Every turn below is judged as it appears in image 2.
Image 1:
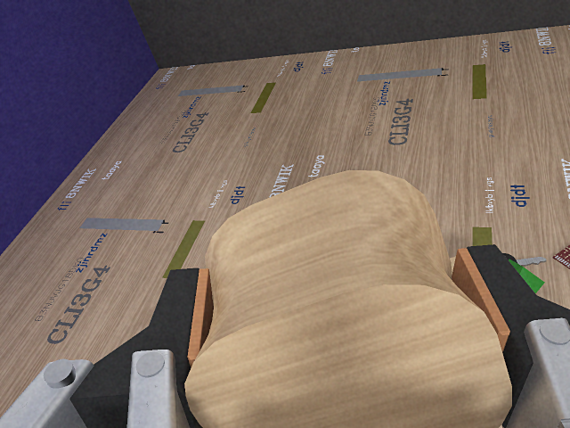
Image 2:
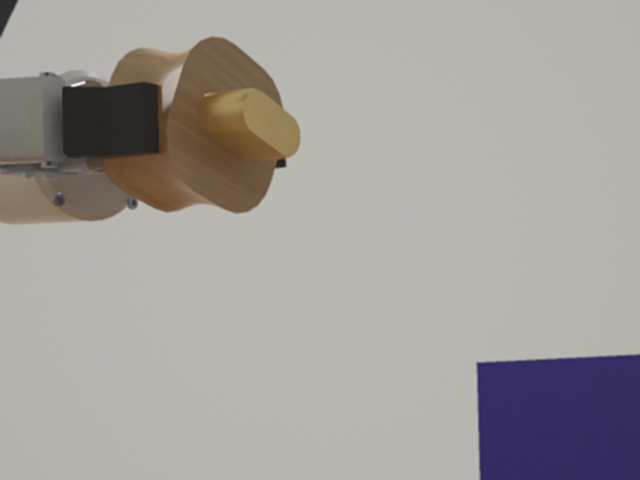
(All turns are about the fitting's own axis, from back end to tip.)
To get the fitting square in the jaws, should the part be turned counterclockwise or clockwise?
Counterclockwise
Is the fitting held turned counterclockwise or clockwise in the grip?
Clockwise
